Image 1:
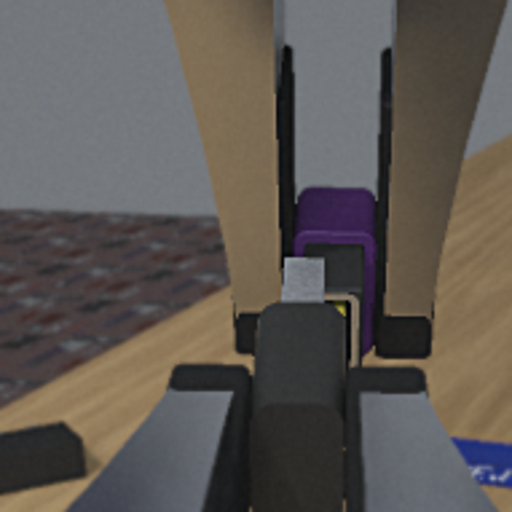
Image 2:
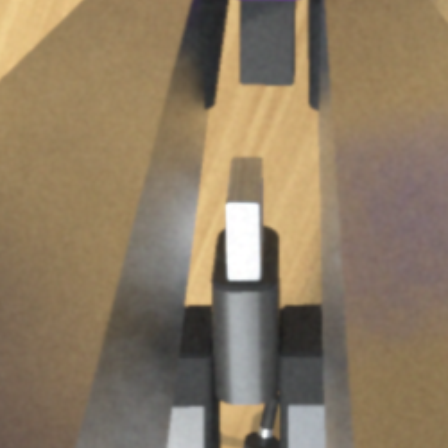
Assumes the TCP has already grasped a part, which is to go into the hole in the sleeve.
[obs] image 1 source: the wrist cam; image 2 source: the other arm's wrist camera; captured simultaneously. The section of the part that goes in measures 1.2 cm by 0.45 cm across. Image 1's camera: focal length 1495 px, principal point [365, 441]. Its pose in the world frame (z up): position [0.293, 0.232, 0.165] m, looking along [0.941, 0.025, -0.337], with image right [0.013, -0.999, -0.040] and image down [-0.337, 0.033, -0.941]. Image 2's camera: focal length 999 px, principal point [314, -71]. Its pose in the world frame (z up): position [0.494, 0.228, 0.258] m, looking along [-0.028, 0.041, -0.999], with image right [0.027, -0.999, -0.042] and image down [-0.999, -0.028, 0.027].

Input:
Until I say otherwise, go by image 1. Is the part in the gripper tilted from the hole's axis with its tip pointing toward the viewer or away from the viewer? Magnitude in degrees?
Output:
toward, 3°

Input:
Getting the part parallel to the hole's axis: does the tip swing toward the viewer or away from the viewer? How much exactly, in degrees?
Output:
away, 3°

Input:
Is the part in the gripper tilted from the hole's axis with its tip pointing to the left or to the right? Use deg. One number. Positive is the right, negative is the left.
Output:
-1

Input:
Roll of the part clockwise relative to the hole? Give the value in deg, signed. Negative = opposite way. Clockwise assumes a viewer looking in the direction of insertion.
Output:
0

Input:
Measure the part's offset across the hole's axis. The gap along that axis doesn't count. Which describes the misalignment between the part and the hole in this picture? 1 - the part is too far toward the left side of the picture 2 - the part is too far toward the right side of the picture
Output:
1

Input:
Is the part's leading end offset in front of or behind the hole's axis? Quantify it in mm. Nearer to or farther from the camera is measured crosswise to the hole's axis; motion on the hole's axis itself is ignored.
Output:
in front, 11.4 mm

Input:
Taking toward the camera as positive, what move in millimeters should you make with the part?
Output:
-11.4 mm
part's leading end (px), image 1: [304, 304]
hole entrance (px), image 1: [331, 344]
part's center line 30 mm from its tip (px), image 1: [297, 461]
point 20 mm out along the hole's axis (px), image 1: [327, 431]
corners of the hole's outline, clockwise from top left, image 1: [312, 299], [351, 300], [349, 388], [312, 387]
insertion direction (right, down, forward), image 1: [0.00, -0.54, 0.84]
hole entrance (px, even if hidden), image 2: [268, 65]
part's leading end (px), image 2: [244, 178]
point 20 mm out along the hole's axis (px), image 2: [267, 190]
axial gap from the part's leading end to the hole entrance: 11.8 mm
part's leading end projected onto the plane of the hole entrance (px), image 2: [244, 98]
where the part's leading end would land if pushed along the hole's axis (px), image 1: [308, 258]

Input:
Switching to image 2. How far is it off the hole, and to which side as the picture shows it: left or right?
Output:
3.3 mm to the left

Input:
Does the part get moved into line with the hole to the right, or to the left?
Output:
right

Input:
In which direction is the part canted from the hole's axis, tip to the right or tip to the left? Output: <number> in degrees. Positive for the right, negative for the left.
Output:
-1
